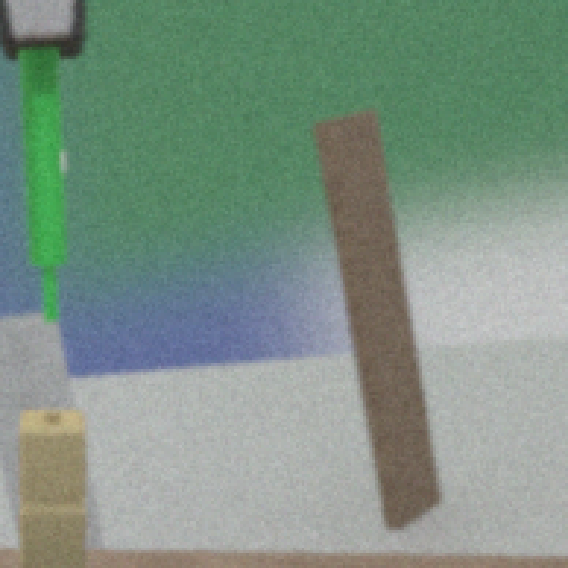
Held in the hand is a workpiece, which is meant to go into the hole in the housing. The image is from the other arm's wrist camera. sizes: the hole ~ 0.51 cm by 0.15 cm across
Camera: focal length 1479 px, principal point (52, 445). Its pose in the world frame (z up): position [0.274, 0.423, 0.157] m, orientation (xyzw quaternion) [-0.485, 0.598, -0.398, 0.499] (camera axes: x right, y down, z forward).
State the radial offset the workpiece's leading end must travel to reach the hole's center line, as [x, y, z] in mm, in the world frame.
[-5.1, 0.1, -0.1]
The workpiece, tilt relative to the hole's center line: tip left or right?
Right
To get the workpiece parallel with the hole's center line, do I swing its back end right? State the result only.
Yes
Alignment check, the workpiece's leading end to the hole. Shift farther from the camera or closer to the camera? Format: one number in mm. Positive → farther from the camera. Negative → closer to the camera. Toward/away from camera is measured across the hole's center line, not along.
-5.1
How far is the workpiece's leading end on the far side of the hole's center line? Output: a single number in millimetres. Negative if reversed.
+5.1
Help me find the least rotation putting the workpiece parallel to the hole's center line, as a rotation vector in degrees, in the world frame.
[3, -2, 0]
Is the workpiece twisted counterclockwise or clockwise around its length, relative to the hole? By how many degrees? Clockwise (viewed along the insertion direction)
Hard to tell from this view: probably between 15° clockwise and 15° counterclockwise. I'd look again from closer, or from another side.
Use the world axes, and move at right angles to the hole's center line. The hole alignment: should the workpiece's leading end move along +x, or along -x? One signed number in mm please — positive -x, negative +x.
+5.1
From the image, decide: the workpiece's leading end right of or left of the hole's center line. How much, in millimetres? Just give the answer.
0.1 mm left
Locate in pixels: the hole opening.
(52, 418)
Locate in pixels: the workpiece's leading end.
(51, 320)
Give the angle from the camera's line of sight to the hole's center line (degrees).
79
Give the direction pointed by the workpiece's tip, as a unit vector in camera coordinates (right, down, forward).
[0.05, 0.98, 0.18]
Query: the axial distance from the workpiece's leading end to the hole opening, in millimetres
8.7
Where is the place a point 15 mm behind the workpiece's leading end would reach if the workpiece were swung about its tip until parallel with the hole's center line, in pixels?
(51, 163)
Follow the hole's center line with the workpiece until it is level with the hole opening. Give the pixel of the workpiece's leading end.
(51, 408)
